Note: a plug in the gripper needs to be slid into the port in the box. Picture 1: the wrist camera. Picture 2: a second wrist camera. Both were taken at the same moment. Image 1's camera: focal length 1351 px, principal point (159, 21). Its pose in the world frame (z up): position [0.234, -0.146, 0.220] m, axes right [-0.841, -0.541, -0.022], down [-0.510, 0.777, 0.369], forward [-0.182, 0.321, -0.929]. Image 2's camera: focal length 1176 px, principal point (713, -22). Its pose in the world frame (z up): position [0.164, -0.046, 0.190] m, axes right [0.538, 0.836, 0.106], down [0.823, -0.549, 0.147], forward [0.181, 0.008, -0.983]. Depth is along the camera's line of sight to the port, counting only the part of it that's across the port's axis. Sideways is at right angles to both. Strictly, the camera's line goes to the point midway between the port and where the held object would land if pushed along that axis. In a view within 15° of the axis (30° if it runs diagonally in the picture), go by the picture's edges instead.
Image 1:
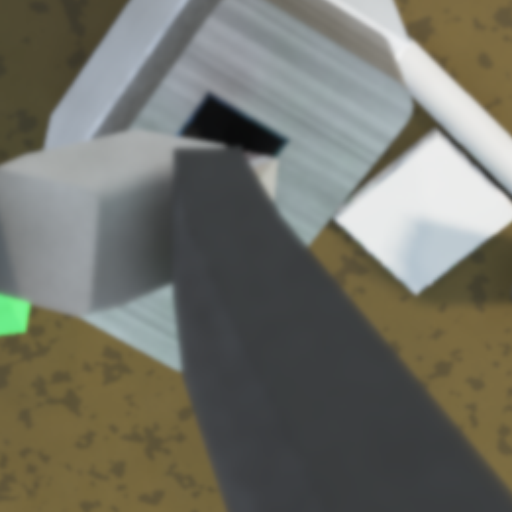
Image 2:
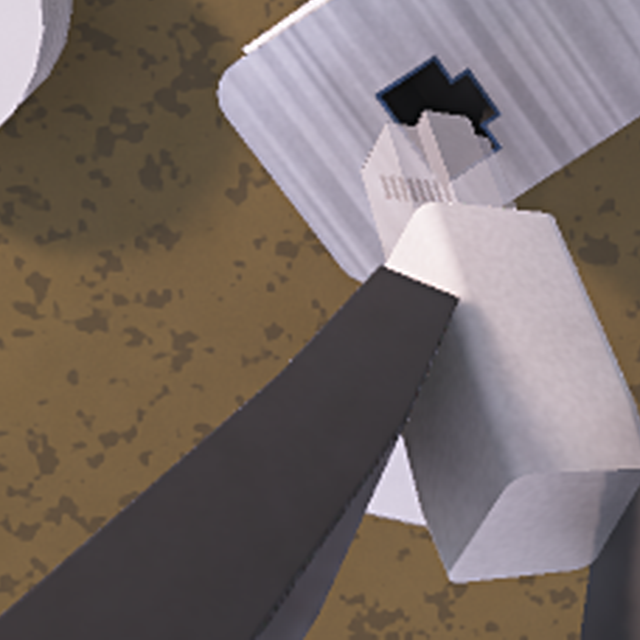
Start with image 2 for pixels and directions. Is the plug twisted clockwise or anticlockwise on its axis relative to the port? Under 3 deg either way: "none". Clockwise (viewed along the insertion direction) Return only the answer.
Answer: Anticlockwise
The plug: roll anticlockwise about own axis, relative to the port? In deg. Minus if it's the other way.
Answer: 32.6
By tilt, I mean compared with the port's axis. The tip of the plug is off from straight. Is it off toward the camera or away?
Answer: toward
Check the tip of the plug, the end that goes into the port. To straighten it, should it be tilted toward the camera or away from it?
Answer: Away from it
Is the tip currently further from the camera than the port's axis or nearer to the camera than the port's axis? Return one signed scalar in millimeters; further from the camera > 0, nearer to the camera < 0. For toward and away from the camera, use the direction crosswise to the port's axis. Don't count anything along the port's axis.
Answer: 0.2
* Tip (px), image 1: (234, 176)
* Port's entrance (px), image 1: (232, 138)
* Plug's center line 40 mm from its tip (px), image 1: (57, 234)
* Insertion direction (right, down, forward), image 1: [0.02, -0.37, 0.93]
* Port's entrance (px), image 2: (438, 121)
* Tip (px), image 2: (424, 152)
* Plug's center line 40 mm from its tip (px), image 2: (540, 483)
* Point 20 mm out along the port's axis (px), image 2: (413, 176)
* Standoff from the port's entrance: 11.2 mm
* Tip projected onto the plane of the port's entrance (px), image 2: (438, 123)
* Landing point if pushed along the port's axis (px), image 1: (232, 136)
